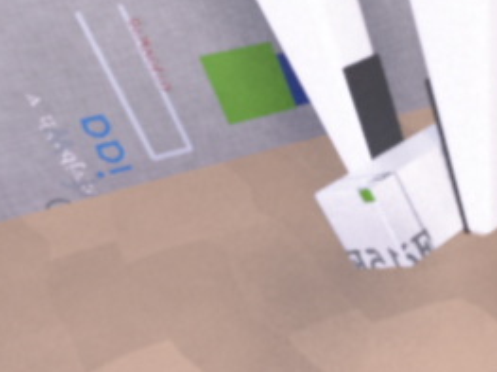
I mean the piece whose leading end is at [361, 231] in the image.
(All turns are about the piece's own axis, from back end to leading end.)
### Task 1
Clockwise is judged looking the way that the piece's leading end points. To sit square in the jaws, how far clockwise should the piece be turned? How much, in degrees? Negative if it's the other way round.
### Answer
-14

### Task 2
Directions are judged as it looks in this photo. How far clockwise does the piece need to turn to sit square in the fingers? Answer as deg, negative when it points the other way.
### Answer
14

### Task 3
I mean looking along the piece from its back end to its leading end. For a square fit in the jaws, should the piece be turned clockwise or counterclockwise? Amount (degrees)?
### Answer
counterclockwise, 14°

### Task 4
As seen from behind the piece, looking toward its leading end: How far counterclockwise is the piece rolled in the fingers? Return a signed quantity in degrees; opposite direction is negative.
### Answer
-14

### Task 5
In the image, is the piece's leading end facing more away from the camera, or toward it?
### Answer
toward
